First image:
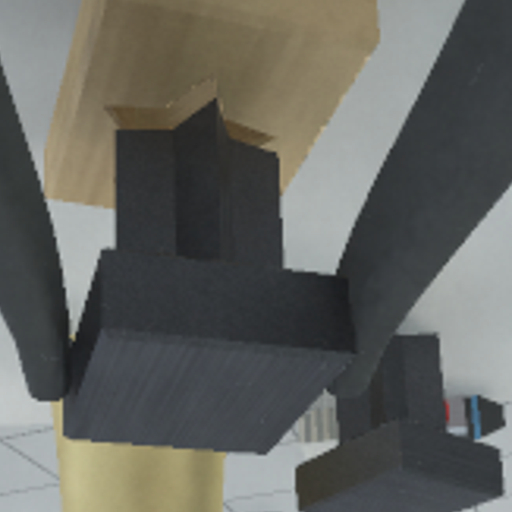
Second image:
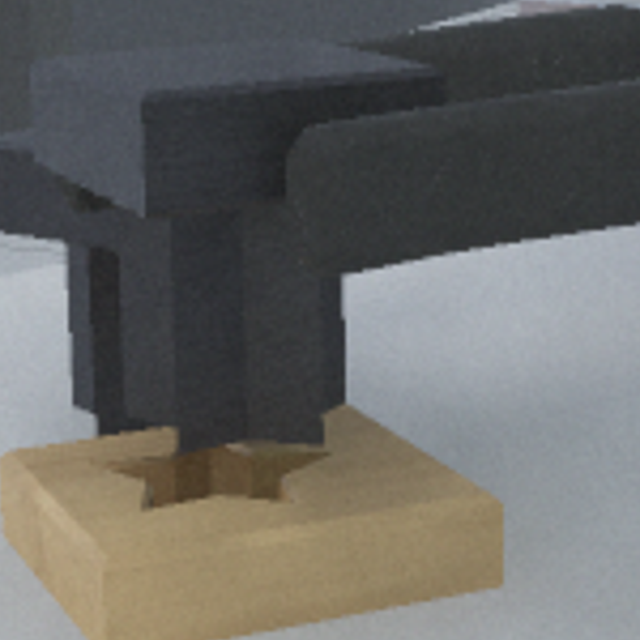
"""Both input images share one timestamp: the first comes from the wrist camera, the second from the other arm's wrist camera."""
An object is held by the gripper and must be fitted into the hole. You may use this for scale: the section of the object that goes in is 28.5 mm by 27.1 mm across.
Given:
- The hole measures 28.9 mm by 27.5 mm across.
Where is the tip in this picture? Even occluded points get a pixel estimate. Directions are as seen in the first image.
[190, 159]
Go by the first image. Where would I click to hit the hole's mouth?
[183, 142]
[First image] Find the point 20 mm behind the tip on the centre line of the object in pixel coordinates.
[193, 263]
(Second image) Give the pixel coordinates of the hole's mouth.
[215, 470]
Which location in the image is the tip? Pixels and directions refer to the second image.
[240, 420]
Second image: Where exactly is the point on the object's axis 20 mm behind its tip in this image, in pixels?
[235, 265]
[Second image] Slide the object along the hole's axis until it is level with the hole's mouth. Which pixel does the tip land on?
[241, 467]
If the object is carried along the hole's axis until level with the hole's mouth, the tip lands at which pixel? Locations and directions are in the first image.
[189, 128]
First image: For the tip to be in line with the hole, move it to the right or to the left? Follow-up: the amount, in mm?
Left, 1.2 mm
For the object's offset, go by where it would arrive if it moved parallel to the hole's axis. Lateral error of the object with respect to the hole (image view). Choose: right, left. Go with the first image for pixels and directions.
Right
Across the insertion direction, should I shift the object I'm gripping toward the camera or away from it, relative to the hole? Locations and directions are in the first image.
I should shift it away from the camera.
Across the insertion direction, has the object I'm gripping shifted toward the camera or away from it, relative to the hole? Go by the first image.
It has shifted toward the camera.
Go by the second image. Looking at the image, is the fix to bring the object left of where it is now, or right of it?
The fix is to bring it left.
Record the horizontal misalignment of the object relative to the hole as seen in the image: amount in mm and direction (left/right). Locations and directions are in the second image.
3.4 mm right
